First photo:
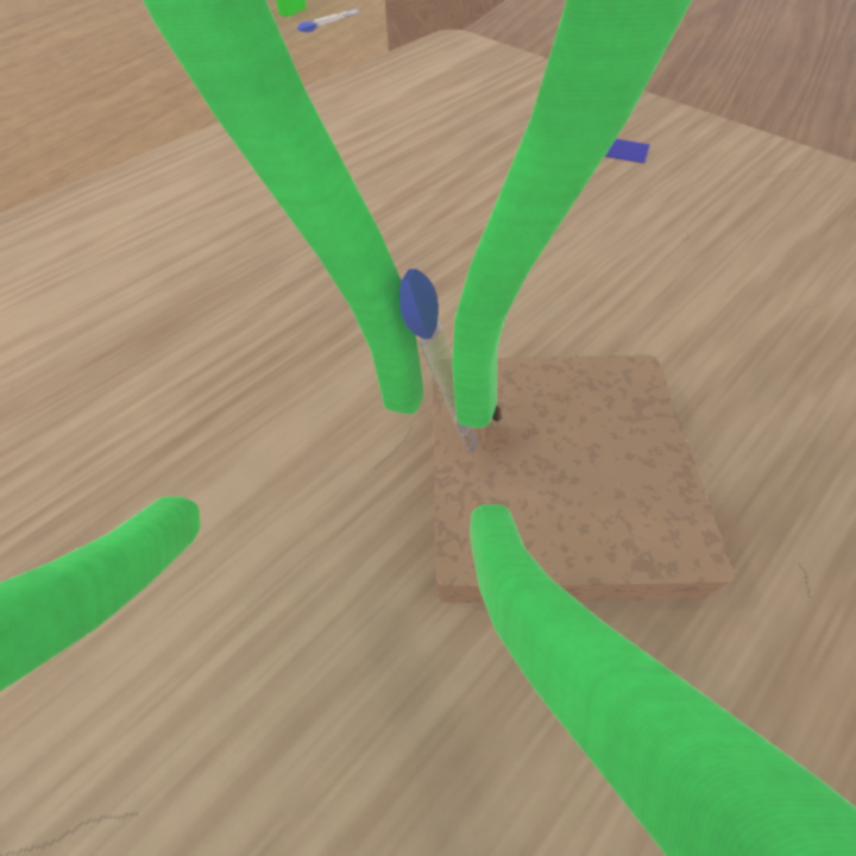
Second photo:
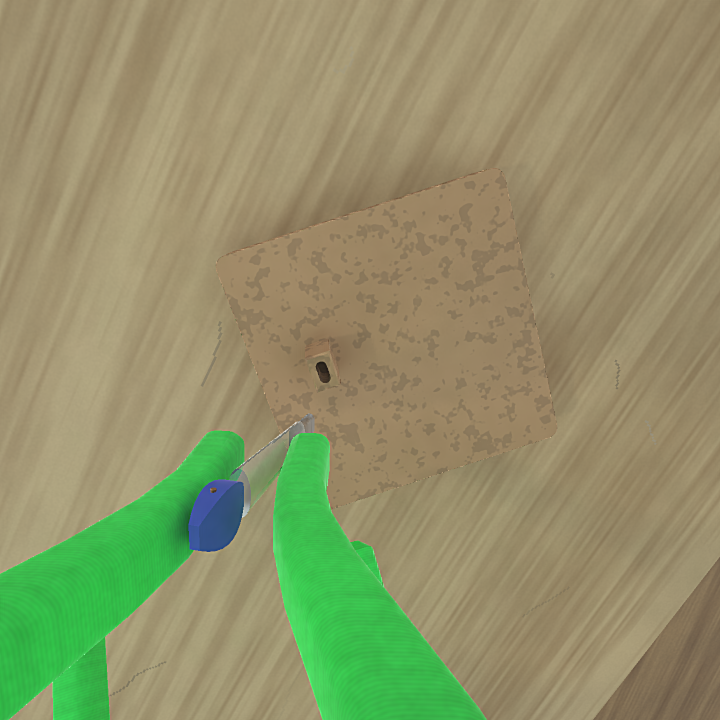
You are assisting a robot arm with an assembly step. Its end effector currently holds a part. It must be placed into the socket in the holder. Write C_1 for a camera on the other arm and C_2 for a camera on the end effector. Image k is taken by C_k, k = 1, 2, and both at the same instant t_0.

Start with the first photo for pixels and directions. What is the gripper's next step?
Swing the part's tail end 18° right and 7° toward the camera, pivoting on its tip. Roll it 19° counterclockwise, as seen from its tail end. Move the part 4.6 mm right and 11.1 mm away from the camera. Then guide it straight in.
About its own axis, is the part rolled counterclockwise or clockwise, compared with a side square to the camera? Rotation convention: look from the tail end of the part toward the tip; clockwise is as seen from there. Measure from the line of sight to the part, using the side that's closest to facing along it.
Clockwise
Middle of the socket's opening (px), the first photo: (496, 413)
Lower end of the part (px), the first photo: (473, 446)
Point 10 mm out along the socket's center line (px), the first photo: (500, 388)
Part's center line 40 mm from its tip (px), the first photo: (421, 308)
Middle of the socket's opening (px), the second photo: (323, 372)
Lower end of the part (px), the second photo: (310, 423)
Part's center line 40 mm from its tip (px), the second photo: (221, 510)
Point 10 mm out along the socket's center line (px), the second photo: (324, 387)
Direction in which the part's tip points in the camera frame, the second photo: [0.23, -0.20, 0.95]
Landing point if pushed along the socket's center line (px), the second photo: (310, 422)
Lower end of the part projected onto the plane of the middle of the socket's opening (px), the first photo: (473, 447)
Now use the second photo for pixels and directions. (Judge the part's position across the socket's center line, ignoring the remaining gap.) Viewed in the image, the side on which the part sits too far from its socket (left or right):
Left
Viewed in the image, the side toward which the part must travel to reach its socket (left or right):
Right
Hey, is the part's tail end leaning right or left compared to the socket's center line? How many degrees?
Left, 19°
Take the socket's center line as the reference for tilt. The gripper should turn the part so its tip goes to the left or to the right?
So the tip goes to the left.
